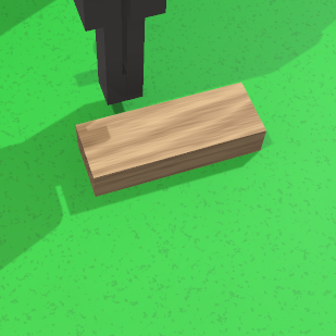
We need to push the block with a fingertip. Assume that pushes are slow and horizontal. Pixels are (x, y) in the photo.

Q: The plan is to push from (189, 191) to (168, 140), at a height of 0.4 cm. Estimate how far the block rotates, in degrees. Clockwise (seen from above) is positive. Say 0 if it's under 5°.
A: 0
